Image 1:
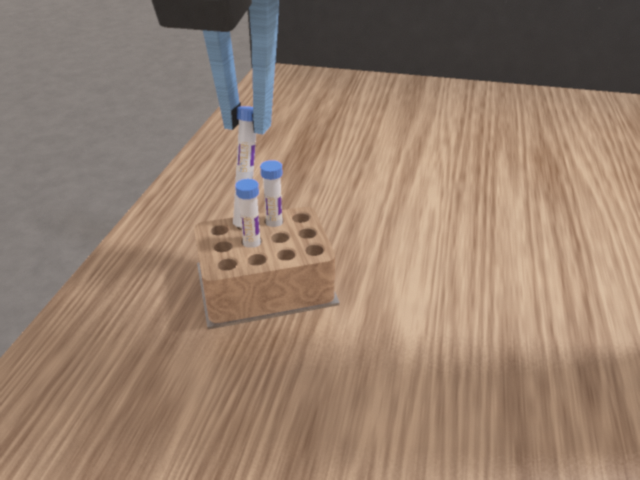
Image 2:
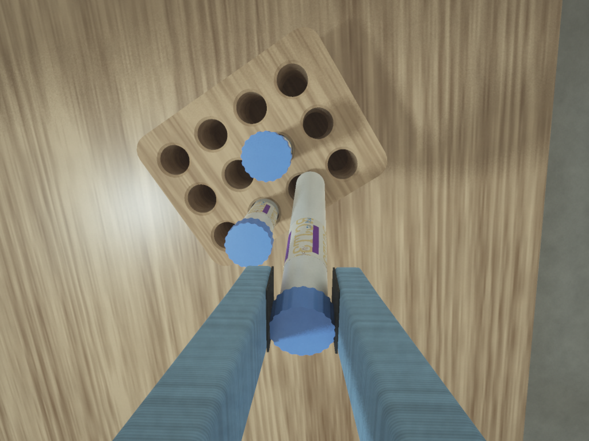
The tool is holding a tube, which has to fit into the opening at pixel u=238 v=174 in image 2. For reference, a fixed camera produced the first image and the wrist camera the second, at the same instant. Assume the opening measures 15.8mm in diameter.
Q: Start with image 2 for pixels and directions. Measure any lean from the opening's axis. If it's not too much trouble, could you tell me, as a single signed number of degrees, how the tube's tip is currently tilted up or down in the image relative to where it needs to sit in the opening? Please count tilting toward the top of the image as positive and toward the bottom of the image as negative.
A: +15°
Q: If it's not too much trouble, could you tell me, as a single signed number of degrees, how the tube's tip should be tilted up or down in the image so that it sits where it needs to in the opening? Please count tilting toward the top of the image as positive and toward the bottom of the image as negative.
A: -15°
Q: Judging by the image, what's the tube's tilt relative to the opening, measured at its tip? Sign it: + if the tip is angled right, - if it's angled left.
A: 2°
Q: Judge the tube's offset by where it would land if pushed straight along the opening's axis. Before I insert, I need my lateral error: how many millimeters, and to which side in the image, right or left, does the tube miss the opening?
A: 38.0 mm, right
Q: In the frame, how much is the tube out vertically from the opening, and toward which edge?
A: 4.4 mm, toward the bottom edge
